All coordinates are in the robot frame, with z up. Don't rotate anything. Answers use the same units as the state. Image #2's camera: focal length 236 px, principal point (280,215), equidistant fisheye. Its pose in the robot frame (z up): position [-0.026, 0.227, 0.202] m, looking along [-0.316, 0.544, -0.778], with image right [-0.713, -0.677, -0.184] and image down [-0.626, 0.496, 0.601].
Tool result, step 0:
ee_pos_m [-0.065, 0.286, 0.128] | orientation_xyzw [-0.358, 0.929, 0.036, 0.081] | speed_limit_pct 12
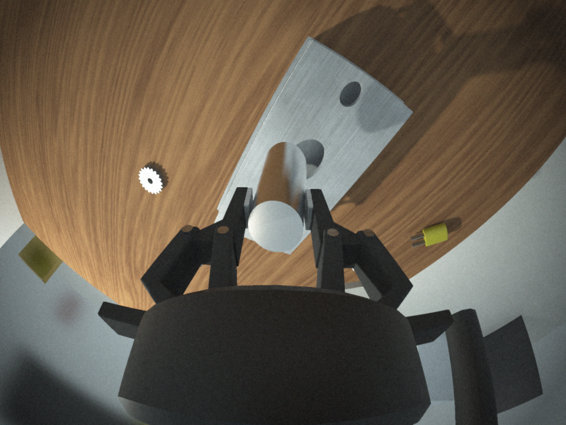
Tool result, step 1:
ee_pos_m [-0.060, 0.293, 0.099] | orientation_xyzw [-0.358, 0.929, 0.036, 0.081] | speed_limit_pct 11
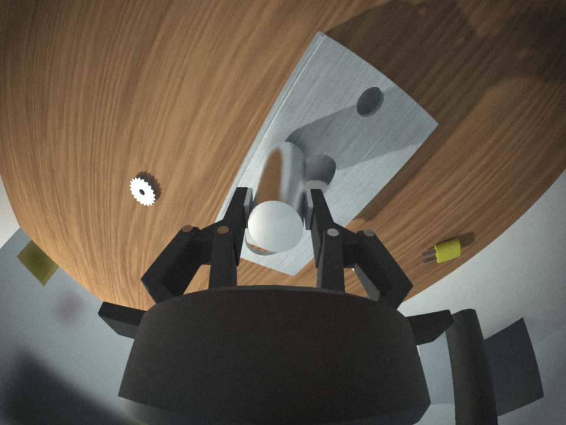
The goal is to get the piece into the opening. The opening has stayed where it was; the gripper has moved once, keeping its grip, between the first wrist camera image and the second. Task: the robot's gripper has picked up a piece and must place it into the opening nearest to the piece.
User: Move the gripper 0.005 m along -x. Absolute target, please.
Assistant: [-0.065, 0.293, 0.099]
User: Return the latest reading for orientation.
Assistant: [-0.358, 0.929, 0.036, 0.081]
